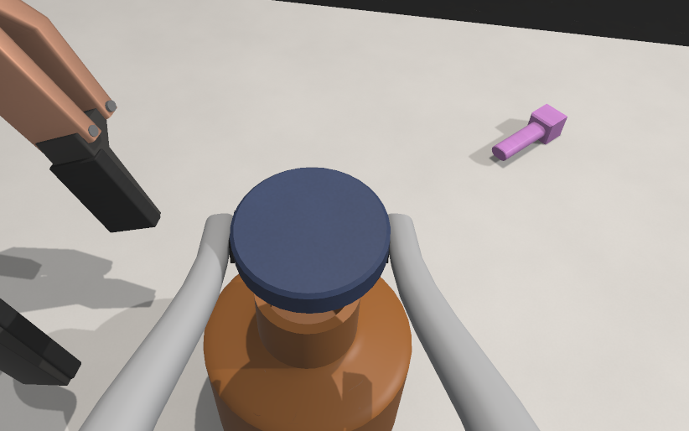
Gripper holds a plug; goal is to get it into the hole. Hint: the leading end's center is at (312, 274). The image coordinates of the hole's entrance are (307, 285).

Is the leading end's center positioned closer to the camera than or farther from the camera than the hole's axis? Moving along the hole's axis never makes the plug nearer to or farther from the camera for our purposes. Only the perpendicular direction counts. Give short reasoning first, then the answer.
Leading end at (312, 274), hole at (307, 285)
Gap along the axis ≈ 28.5 mm
Pushed straight in, it lands at (312, 327)
Its miss has a component of 41.6 px closer to the camera
Scale that way ≈ 2.72 px/mm
Offset = 41.6 / 2.72 = 15.3 mm
So: Closer
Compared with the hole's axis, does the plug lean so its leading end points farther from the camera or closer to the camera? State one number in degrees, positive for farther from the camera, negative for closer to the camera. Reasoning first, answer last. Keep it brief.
If it were straight, the plug would be seen about 35° from end-on
It's seen about 31° from end-on
Its top leans 35 - 31 = 4° closer to the camera, so its leading end points farther from the camera
So: 4
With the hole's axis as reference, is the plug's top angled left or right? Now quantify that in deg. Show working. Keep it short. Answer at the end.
Leading end at (312, 274)
20 mm back along its center line: (310, 232)
If it were straight, that would be at (312, 228)
The difference has a component of 2.6 px left
At about 3.97 px/mm, that's 2.6 / 3.97 = 0.7 mm
Its top leans asin(0.7 / 20) = 2° that way, so its leading end points right
So: Left, 2°
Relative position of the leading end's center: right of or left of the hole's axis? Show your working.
Leading end at (312, 274), hole at (307, 285)
Gap along the axis ≈ 28.5 mm
Pushed straight in, it lands at (312, 327)
Its miss has a component of 4.7 px right
Scale that way ≈ 3.12 px/mm
Offset = 4.7 / 3.12 = 1.5 mm
So: Right
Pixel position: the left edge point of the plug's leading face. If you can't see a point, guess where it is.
(269, 275)
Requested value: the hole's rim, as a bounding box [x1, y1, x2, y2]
[264, 250, 350, 324]
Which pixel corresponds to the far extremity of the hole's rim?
(307, 250)
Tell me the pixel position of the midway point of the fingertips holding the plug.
(309, 221)
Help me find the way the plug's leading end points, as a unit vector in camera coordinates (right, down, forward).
[0.03, 0.64, 0.77]
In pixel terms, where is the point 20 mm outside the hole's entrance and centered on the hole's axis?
(307, 248)
